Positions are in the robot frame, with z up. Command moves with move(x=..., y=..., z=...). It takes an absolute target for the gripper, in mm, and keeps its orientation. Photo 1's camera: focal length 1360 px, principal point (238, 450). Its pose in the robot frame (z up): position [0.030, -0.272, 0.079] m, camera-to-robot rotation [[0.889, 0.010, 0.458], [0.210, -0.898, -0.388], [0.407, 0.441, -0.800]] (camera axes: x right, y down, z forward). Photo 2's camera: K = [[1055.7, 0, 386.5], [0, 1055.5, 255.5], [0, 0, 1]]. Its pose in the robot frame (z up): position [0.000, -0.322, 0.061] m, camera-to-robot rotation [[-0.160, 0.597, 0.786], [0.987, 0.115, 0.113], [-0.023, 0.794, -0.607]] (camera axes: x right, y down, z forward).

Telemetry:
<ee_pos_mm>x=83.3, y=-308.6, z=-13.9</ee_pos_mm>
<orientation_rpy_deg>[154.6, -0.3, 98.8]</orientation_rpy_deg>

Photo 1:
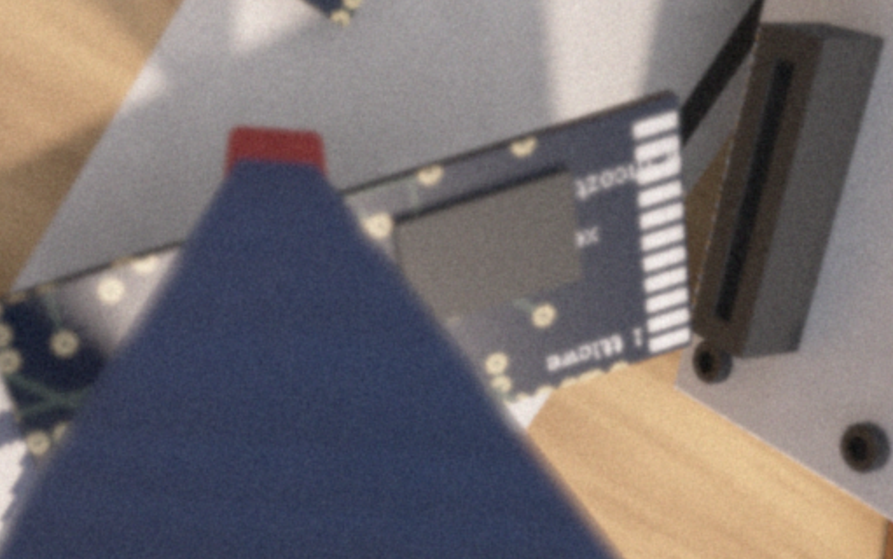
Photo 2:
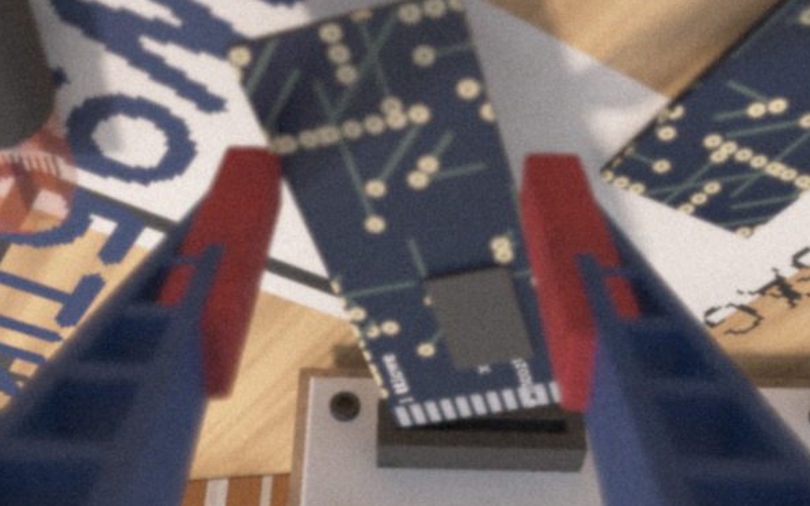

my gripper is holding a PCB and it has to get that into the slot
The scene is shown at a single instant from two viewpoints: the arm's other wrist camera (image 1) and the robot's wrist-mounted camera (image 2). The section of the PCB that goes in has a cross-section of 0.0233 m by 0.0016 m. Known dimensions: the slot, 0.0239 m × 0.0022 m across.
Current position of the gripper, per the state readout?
x=83.3, y=-308.6, z=-13.9
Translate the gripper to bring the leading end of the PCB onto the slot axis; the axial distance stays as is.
move(x=83.2, y=-308.1, z=-18.1)
